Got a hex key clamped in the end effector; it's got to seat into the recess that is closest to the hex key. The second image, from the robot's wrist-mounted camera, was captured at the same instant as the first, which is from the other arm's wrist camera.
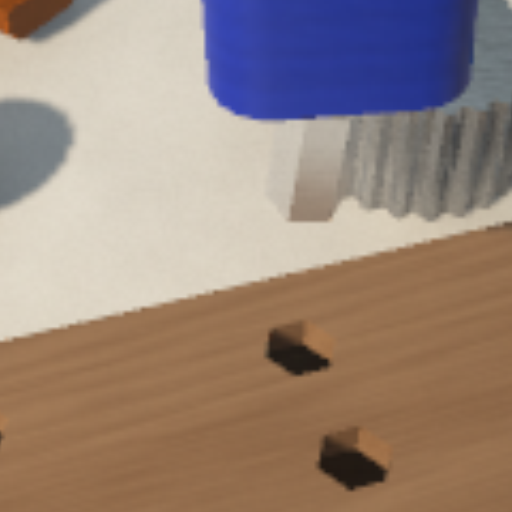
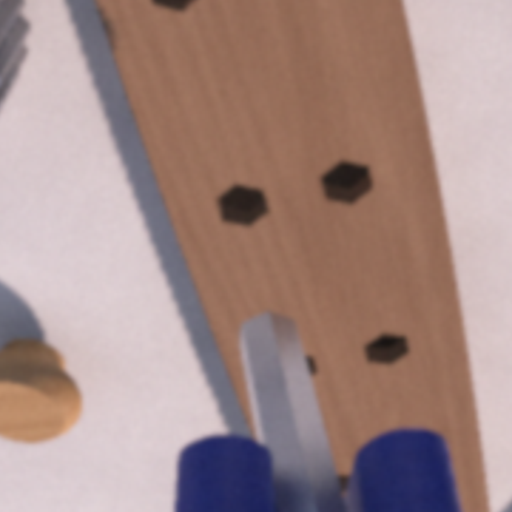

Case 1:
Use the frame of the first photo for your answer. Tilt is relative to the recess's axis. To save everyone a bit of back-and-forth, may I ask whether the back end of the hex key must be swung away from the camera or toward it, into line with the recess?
Away
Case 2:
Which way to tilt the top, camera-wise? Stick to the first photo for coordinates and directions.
Away from the camera.
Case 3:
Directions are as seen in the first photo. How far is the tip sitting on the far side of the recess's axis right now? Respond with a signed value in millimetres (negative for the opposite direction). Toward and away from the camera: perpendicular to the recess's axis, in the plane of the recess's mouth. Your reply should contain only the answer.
-3.8
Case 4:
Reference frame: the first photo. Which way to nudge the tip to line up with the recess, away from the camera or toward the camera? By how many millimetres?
3.8 mm away
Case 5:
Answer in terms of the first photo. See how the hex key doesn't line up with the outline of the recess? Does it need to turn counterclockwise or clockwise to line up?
counterclockwise
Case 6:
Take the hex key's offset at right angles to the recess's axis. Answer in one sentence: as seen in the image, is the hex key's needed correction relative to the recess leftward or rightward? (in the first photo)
Its needed correction is rightward.
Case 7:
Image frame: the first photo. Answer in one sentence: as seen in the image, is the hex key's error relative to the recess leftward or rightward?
Its error is leftward.
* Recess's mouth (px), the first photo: (300, 347)
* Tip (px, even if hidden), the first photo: (304, 197)
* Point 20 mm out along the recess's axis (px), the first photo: (313, 223)
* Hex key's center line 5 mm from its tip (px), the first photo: (310, 164)
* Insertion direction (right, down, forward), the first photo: [0.00, 0.69, 0.73]
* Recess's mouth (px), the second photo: (242, 205)
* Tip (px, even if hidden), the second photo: (266, 330)
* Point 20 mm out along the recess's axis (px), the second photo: (241, 287)
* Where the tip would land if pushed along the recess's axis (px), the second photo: (264, 215)
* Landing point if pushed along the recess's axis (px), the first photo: (287, 371)
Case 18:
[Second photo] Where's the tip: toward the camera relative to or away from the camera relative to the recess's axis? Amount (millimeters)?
2.0 mm away
